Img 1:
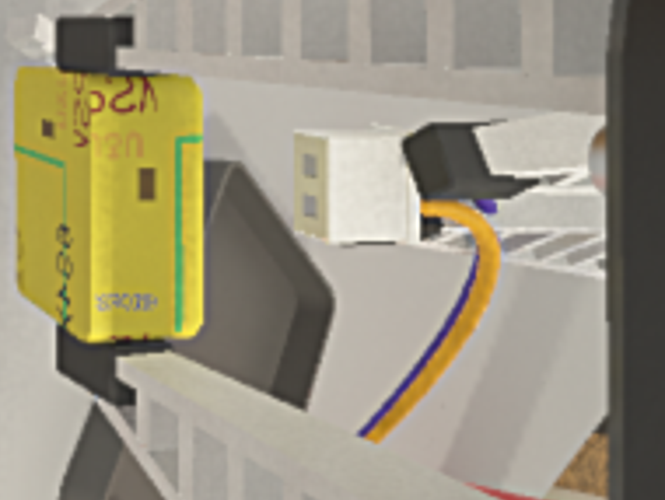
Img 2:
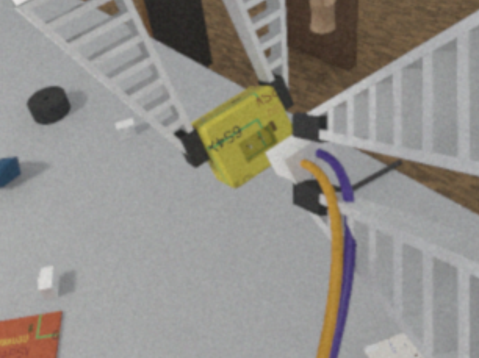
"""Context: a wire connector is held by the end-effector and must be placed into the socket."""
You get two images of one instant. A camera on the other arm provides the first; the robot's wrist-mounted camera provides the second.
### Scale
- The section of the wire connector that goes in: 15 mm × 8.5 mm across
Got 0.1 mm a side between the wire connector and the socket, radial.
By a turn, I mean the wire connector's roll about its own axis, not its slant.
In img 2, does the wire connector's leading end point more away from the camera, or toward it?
away

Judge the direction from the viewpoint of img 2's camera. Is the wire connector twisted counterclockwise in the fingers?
yes

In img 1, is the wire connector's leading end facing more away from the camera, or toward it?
toward
